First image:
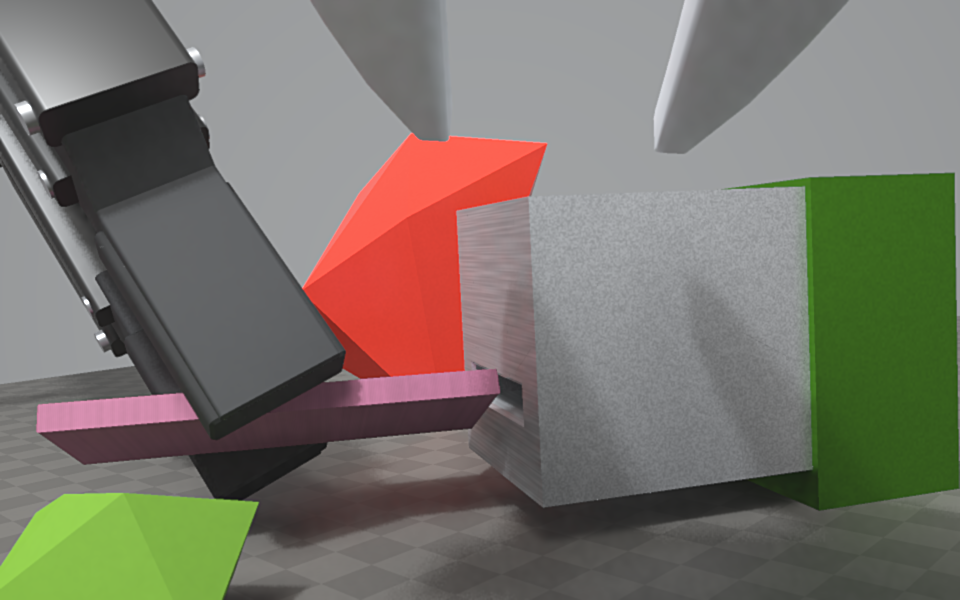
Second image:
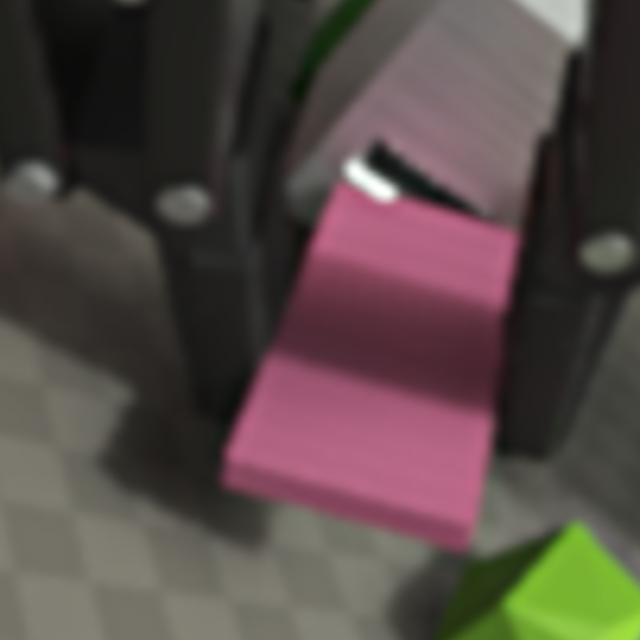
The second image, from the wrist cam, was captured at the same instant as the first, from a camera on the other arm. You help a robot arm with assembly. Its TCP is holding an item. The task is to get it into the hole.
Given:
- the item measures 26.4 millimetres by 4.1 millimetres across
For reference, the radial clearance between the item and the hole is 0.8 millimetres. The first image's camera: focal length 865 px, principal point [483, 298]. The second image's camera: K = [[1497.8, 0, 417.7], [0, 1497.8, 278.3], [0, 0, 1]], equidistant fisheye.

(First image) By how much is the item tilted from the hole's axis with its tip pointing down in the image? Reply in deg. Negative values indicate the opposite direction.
1
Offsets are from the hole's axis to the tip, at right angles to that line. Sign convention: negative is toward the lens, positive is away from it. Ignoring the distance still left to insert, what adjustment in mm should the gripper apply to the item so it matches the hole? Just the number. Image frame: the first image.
-1.9
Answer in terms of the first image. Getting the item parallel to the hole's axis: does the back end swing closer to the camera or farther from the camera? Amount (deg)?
closer, 4°
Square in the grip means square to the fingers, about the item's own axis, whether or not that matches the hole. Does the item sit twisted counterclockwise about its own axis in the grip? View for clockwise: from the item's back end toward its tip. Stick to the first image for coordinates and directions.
no
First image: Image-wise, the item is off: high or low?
Low
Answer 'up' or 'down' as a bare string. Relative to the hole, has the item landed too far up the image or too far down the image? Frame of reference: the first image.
down
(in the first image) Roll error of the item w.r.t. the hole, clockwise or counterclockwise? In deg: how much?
counterclockwise, 24°
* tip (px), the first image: [484, 401]
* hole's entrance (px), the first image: [495, 391]
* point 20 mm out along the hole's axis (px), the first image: [379, 402]
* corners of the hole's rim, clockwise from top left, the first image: [472, 364], [520, 386], [522, 422], [474, 394]
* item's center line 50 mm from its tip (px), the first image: [180, 427]
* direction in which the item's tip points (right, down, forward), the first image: [0.98, -0.06, 0.21]
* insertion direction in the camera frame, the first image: [0.96, -0.07, 0.28]
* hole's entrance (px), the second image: [443, 211]
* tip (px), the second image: [426, 219]
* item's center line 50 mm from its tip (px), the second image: [373, 411]
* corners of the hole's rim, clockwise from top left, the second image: [377, 141], [531, 252], [507, 278], [353, 169]
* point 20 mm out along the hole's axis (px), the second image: [434, 283]
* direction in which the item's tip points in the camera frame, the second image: [0.12, -0.47, 0.87]
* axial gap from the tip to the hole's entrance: 1.6 mm
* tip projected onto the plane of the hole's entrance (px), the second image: [426, 213]
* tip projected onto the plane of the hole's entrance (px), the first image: [493, 400]
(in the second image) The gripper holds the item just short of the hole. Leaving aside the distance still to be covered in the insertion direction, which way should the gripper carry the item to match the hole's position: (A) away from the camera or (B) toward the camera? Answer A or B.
B
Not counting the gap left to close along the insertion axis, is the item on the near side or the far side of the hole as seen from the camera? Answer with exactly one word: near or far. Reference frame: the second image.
far
